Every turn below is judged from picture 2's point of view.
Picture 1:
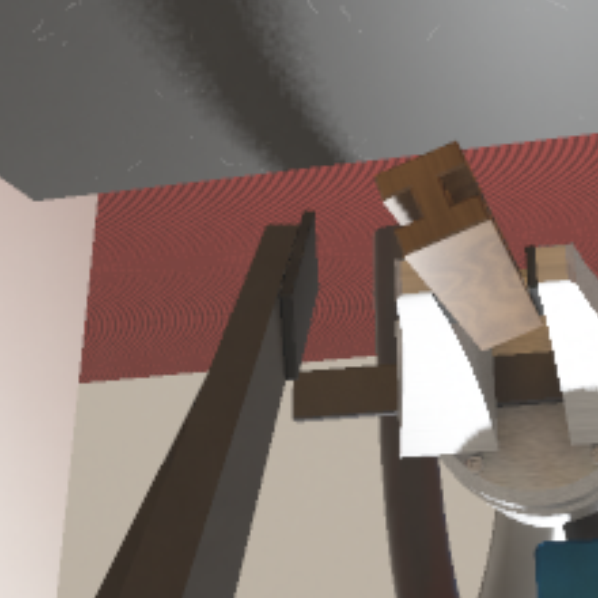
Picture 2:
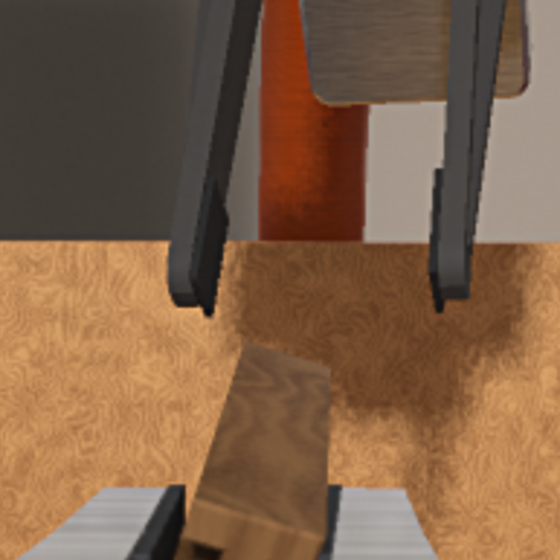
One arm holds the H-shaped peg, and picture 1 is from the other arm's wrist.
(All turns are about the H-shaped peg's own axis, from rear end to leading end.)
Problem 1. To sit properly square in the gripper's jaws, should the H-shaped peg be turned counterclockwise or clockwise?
Counterclockwise
